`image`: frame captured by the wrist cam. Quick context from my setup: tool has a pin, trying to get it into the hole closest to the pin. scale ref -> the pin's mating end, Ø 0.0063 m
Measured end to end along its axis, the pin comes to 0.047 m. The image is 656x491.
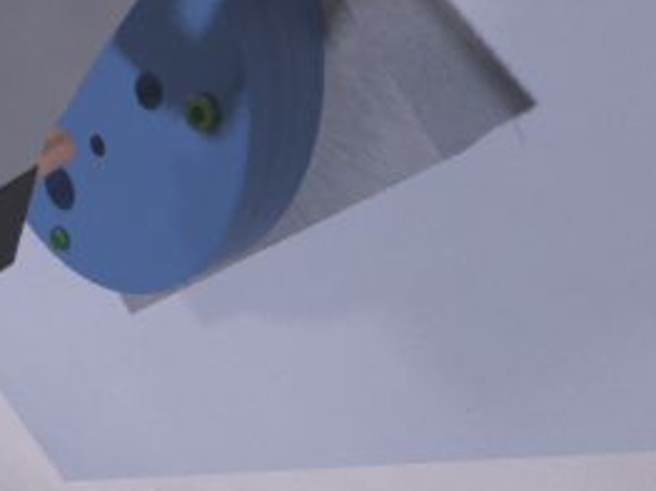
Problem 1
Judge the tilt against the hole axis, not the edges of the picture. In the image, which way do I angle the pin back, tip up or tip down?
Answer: Tip down
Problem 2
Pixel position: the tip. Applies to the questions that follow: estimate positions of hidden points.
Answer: (64, 142)
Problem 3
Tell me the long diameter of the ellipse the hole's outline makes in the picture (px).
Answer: 40 px
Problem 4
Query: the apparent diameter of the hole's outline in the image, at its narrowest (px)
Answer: 27 px
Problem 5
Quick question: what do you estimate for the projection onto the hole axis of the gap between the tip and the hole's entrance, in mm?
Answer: 19.2 mm
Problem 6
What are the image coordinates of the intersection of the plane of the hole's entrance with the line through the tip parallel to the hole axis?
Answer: (158, 103)
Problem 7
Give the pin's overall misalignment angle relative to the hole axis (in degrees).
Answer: 9°
